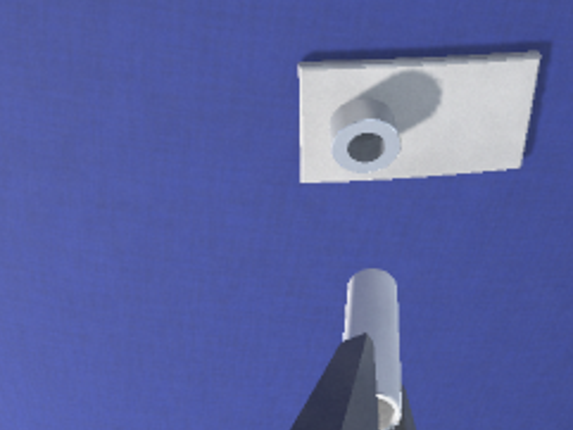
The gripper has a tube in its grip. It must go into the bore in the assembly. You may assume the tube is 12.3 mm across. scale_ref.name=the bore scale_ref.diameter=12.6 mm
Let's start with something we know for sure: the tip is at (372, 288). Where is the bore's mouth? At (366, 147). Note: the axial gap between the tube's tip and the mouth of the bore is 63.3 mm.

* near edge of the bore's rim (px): (364, 133)
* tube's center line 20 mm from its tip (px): (371, 332)
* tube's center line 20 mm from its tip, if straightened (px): (383, 350)
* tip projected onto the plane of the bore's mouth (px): (347, 141)
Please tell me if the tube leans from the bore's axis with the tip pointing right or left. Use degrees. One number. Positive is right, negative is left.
5
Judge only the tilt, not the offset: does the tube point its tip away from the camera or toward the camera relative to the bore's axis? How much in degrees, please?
away, 19°
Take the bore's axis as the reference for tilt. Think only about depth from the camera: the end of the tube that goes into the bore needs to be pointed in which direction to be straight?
Toward the camera
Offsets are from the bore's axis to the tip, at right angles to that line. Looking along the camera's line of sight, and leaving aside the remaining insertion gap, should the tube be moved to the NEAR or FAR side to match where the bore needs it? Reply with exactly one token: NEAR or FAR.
FAR
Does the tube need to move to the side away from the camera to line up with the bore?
Yes
